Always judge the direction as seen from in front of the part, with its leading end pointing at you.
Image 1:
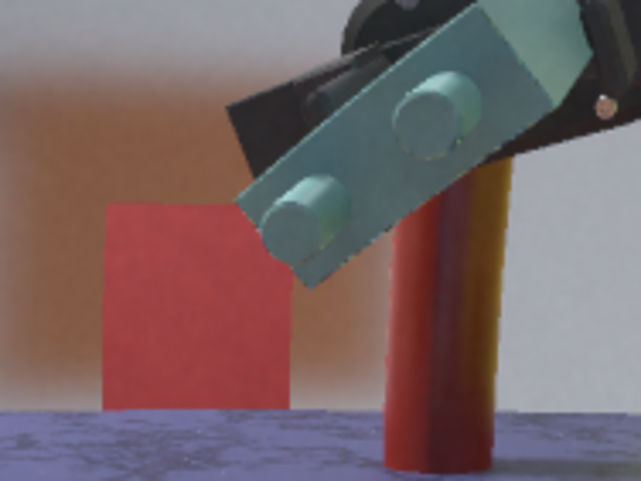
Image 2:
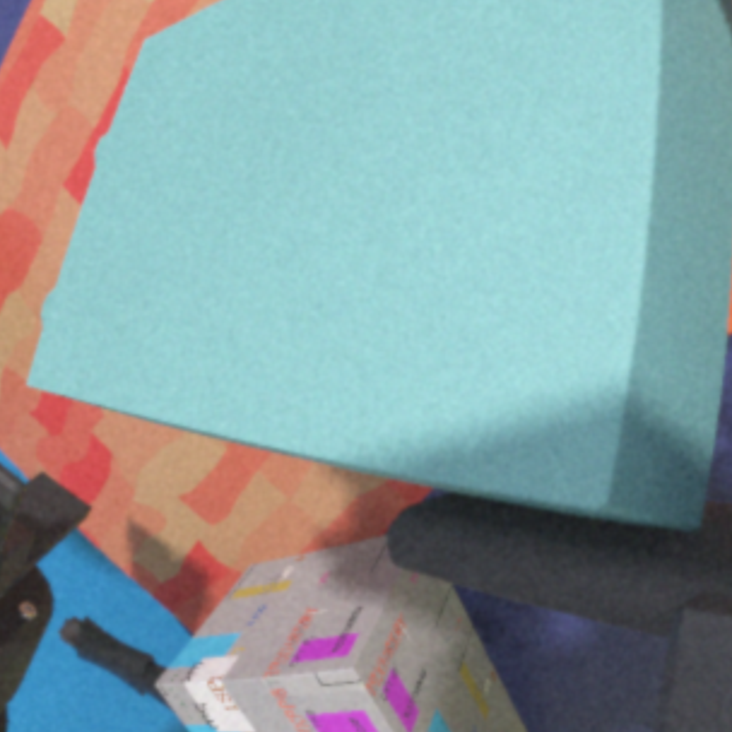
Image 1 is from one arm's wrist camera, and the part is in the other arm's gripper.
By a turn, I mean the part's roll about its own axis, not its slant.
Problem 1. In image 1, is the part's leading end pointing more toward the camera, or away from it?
Toward
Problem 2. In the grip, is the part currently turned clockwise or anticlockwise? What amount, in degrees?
Anticlockwise, 19.1°
